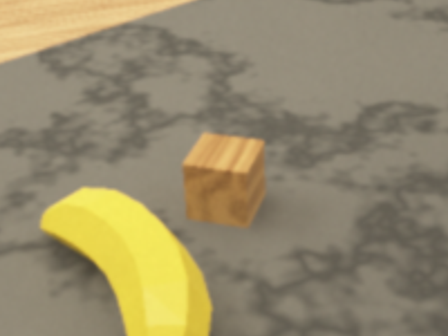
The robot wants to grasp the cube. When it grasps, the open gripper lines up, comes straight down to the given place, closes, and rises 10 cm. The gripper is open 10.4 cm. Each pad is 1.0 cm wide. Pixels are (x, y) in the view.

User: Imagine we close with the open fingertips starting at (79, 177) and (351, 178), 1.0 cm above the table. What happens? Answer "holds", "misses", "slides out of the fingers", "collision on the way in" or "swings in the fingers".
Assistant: holds
